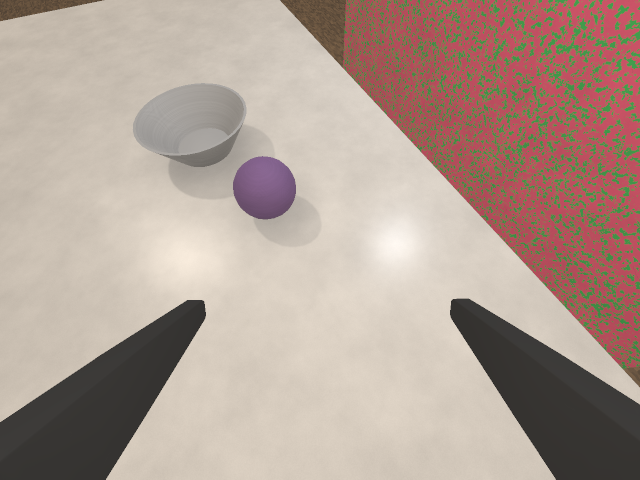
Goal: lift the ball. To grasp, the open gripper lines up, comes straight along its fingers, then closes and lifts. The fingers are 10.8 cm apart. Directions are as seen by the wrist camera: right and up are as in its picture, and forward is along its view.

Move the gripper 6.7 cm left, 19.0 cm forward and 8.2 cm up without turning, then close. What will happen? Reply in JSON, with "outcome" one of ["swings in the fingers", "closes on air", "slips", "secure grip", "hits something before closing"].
{"outcome": "secure grip"}

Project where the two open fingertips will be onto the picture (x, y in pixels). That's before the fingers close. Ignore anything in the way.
[213, 193] and [311, 192]

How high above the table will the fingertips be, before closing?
4.1 cm
